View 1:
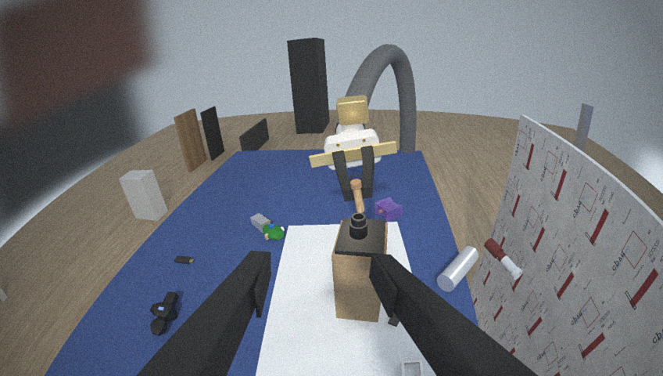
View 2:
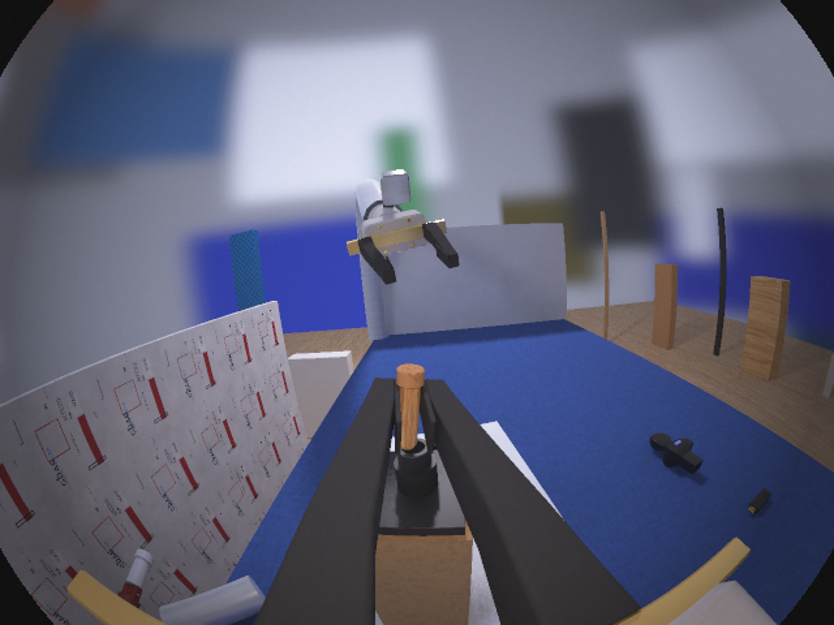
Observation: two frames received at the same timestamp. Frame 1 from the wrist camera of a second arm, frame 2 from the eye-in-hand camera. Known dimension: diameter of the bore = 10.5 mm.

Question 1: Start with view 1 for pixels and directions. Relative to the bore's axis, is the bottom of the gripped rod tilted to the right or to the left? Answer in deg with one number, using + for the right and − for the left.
8.6

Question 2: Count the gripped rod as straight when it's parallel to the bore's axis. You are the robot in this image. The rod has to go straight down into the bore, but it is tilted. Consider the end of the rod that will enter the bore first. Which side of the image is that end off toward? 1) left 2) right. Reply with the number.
2

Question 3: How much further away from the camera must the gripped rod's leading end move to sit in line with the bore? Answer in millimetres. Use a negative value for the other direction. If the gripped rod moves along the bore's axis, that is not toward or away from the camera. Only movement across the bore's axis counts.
-3.7

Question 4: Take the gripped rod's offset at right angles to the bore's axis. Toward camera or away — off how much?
3.7 mm away from the camera.
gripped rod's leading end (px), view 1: (361,212)
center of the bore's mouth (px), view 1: (358,216)
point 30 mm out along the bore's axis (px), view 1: (358,191)
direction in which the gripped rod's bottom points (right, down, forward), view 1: [0.21, 0.85, 0.49]
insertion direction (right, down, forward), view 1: [0.06, 0.86, 0.51]
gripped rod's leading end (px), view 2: (406,448)
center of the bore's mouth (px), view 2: (413,446)
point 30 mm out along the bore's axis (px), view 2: (405,386)
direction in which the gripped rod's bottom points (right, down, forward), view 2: [-0.06, 0.98, 0.17]
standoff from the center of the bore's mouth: 2.4 mm
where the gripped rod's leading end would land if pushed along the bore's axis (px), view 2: (407,452)
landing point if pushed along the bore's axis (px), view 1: (361,214)

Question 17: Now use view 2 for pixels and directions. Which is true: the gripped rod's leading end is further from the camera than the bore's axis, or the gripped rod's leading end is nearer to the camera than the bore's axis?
nearer

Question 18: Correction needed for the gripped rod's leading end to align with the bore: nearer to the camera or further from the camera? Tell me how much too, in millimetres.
3.5 mm further
